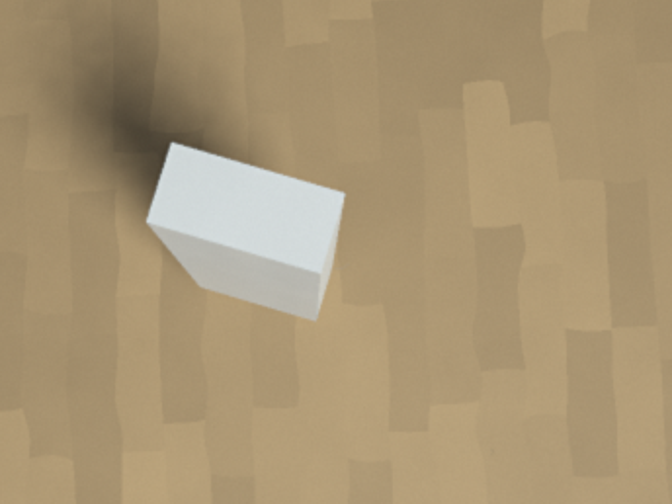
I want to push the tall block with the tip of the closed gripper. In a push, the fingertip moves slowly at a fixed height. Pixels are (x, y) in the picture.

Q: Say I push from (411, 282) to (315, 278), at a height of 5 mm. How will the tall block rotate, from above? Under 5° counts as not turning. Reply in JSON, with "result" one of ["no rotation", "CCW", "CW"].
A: {"result": "no rotation"}
